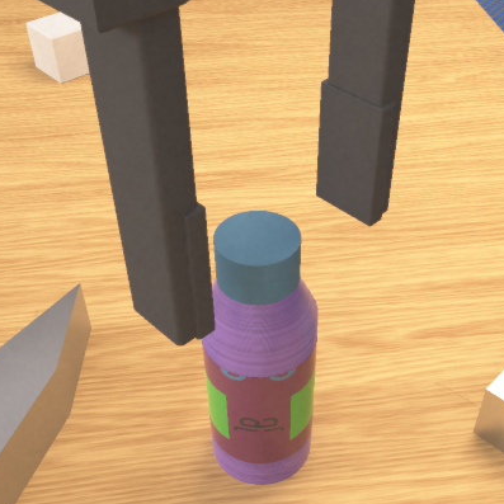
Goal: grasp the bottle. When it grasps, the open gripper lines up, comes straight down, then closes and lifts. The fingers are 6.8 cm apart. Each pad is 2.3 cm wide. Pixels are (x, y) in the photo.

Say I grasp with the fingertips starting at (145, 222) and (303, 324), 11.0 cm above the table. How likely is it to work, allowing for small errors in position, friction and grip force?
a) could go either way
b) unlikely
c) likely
b
